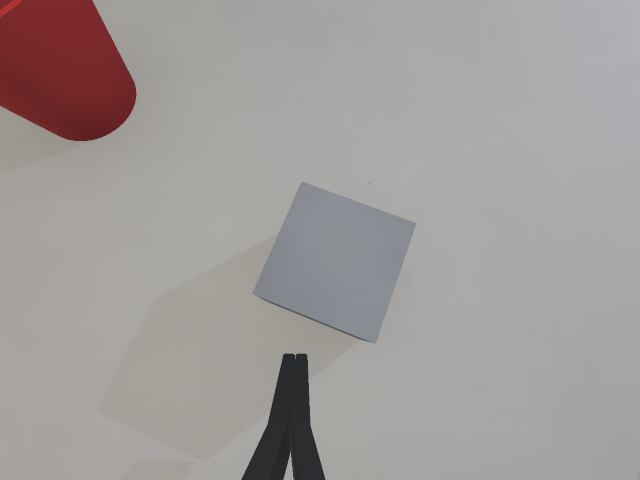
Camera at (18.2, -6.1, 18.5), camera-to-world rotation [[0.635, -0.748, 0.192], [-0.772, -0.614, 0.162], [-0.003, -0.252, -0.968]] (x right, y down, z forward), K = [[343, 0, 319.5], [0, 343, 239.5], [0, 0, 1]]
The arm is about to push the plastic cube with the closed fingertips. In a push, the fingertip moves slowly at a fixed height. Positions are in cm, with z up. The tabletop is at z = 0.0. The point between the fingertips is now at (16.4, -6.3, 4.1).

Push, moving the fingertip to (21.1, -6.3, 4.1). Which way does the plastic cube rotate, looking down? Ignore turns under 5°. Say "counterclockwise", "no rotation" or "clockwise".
counterclockwise

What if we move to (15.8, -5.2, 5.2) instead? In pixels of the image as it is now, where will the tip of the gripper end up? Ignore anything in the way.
(260, 365)

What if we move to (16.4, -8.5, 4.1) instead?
(338, 407)

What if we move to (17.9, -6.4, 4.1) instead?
(319, 339)

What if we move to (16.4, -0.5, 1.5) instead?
(211, 285)

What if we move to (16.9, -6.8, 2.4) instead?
(314, 362)
